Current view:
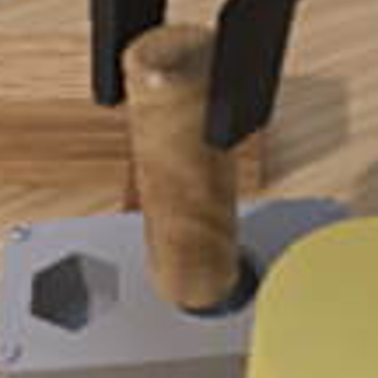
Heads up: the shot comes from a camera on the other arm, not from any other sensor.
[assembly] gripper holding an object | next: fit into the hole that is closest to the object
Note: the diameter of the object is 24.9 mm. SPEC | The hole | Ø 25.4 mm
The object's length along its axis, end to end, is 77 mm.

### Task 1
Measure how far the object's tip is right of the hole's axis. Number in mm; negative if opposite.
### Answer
-5.7

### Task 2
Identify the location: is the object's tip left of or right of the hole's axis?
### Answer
Left

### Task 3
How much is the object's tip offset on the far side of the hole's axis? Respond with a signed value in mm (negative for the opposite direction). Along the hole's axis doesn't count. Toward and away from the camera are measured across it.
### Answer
-1.1
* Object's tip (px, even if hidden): x=194, y=278
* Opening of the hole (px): x=214, y=277
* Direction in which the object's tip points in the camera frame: [-0.01, 0.63, 0.77]
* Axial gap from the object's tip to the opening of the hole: 1.9 mm
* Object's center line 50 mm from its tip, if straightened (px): x=181, y=145
